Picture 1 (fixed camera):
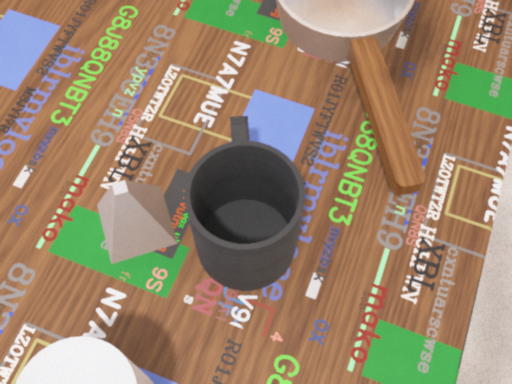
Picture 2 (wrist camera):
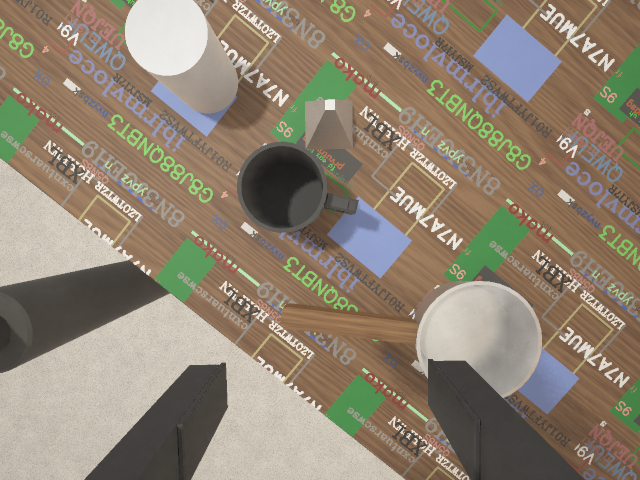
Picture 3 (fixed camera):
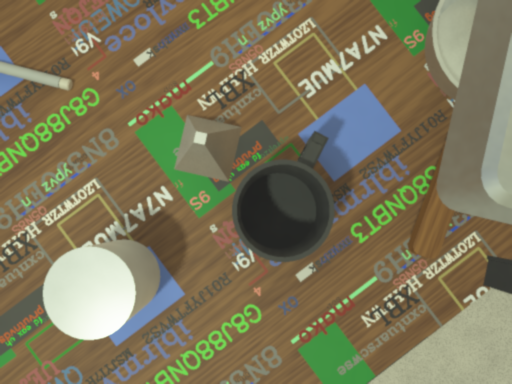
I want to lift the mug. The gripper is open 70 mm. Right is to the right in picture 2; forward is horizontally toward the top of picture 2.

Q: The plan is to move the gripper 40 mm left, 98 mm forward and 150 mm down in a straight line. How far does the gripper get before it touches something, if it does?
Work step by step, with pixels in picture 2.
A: Path of the gripper's tip: [327, 383] to [274, 167]
Height above the table: 241 mm to 91 mm
Nothing is in the way.
Answer: All the way
